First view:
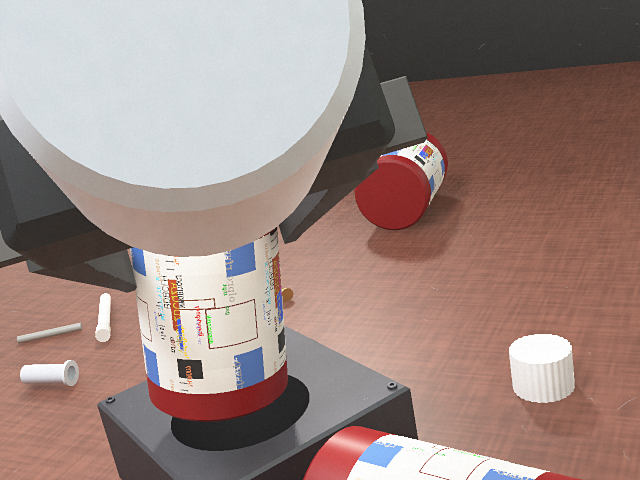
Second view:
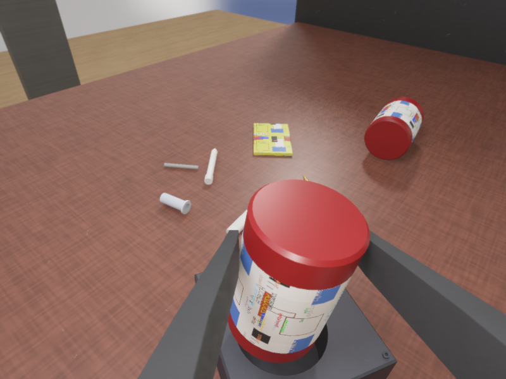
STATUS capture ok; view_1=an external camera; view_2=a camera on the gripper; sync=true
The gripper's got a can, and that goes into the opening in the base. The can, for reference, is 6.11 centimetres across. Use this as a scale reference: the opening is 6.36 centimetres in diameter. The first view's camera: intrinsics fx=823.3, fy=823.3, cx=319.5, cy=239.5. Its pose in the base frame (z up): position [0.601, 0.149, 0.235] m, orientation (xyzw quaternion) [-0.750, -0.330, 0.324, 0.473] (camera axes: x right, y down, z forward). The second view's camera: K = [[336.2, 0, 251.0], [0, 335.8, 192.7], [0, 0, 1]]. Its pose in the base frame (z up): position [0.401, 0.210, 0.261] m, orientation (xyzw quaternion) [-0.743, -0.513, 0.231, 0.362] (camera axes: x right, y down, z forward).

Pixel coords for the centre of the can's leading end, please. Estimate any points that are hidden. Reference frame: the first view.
(219, 388)

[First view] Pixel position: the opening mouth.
(240, 408)

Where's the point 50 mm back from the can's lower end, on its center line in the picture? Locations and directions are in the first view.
(208, 282)

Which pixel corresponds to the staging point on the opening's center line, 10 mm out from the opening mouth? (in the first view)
(235, 389)

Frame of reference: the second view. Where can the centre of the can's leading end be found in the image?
(272, 317)

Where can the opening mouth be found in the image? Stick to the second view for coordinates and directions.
(281, 327)

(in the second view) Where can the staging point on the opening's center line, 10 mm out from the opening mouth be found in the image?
(282, 319)

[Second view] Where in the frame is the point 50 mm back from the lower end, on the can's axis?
(289, 269)

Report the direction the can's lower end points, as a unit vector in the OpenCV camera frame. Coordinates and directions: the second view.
[-0.16, 0.77, 0.62]

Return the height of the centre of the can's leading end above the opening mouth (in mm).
13 mm

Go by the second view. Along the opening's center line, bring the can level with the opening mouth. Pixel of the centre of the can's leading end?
(271, 327)

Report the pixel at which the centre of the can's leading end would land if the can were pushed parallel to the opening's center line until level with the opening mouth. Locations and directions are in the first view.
(225, 412)

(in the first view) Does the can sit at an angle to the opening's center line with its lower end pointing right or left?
left

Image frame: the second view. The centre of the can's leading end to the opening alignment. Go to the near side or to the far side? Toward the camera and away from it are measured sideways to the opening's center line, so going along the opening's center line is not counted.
far side
